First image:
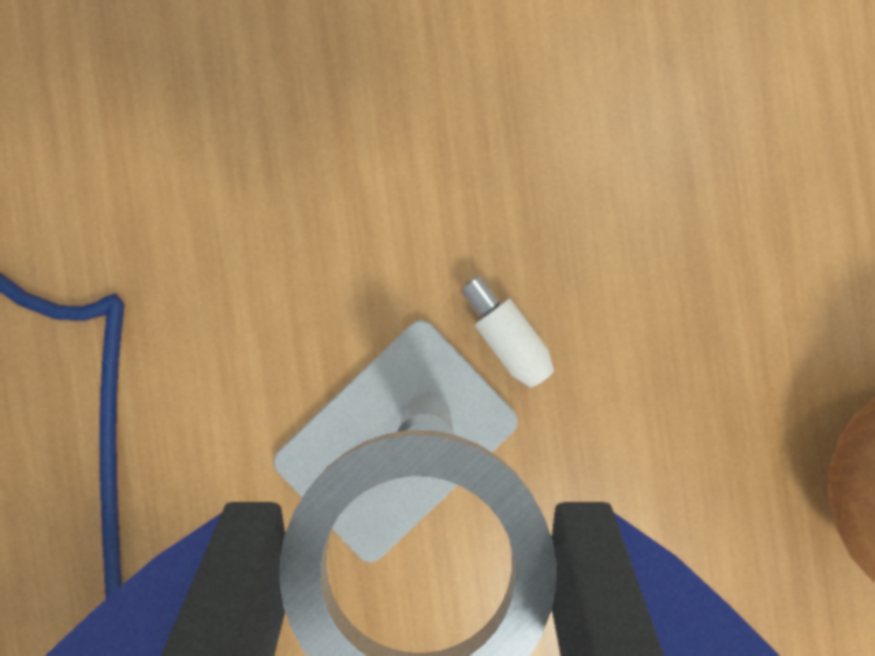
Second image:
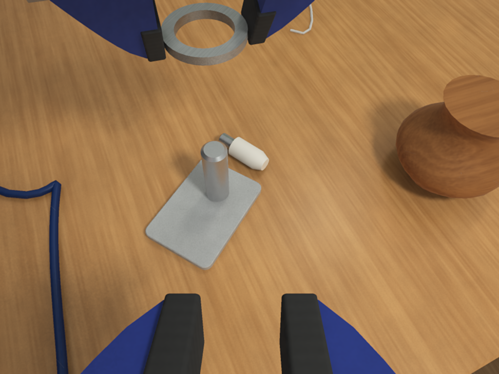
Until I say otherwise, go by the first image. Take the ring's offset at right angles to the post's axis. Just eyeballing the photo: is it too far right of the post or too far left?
It's too far right.
